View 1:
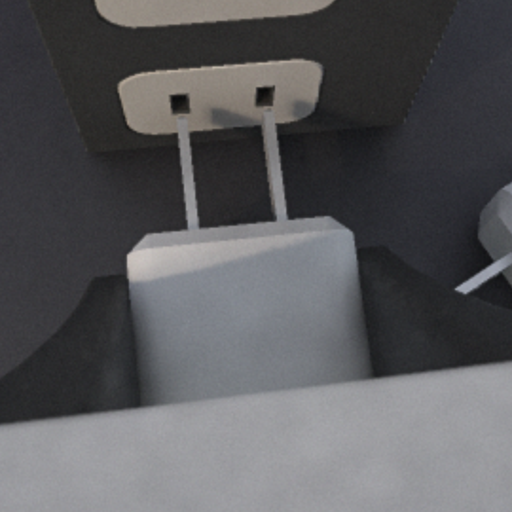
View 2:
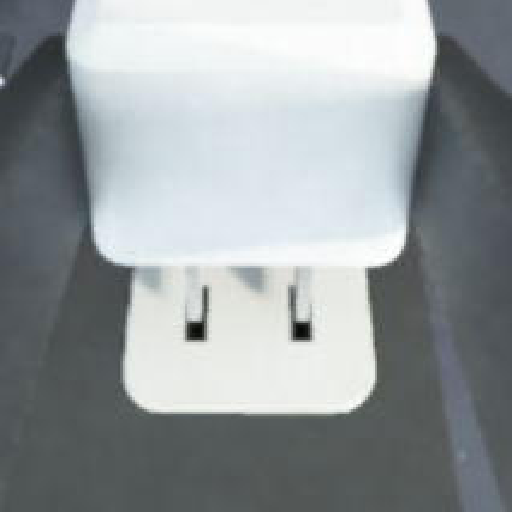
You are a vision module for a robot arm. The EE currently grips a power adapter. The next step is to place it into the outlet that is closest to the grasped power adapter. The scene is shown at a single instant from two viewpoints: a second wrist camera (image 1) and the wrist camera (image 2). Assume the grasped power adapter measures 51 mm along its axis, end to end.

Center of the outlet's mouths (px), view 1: (222, 100)
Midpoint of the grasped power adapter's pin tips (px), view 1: (225, 120)
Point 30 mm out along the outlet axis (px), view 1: (245, 294)
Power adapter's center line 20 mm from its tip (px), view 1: (240, 249)
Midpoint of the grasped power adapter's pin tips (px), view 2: (248, 297)
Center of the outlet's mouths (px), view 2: (248, 312)
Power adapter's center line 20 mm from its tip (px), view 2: (249, 193)
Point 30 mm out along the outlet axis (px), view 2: (249, 152)
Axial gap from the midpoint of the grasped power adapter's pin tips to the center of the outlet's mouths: 3.1 mm
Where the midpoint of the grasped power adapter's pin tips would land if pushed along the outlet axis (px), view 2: (248, 312)
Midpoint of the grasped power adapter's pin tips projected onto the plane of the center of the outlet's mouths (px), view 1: (222, 100)
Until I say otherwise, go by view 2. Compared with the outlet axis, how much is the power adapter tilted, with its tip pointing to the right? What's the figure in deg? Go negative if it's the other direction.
0
